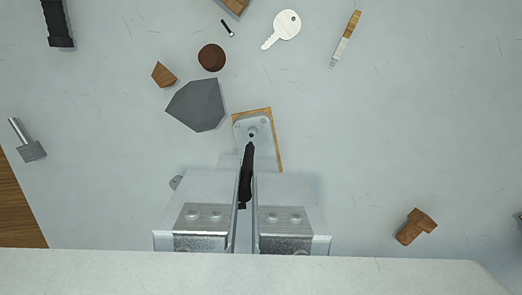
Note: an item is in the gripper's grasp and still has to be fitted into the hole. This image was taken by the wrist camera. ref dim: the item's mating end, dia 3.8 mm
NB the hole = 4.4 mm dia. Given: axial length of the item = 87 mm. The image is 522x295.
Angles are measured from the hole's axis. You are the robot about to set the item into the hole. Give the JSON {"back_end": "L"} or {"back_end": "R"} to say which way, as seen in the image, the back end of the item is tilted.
{"back_end": "R"}

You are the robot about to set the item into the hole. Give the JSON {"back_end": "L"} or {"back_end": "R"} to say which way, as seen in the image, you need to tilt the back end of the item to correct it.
{"back_end": "L"}

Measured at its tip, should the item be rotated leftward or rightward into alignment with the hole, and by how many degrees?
Rightward, 3°

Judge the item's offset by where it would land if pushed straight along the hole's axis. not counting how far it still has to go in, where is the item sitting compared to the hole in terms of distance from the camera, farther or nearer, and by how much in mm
farther, 2.0 mm

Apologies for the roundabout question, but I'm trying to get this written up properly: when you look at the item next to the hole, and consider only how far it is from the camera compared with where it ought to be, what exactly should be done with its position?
Move it closer to the camera

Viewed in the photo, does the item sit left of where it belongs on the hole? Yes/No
No

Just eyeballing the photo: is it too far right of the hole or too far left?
It's too far right.

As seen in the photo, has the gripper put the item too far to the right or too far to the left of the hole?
It has put it too far to the right.
